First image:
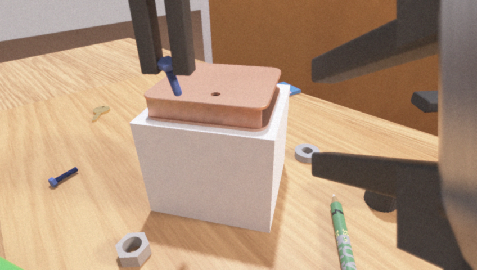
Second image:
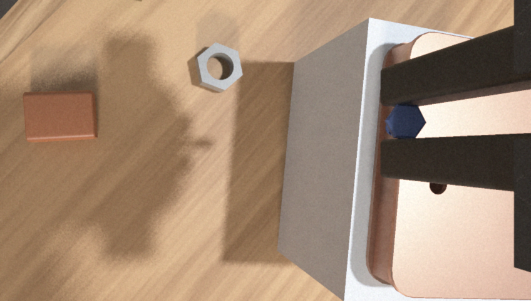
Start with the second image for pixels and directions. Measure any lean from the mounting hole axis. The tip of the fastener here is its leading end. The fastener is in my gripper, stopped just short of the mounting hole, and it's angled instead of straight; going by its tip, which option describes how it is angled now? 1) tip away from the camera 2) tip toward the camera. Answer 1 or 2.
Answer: 1

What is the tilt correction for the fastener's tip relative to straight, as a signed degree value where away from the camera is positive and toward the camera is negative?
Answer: -24°

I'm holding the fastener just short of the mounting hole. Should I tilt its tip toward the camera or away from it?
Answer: Toward the camera.

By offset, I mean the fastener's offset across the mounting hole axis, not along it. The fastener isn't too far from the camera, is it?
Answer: No, it isn't.

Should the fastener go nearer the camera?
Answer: No

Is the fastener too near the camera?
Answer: Yes

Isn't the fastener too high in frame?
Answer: Yes

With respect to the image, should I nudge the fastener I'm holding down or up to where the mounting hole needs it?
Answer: down
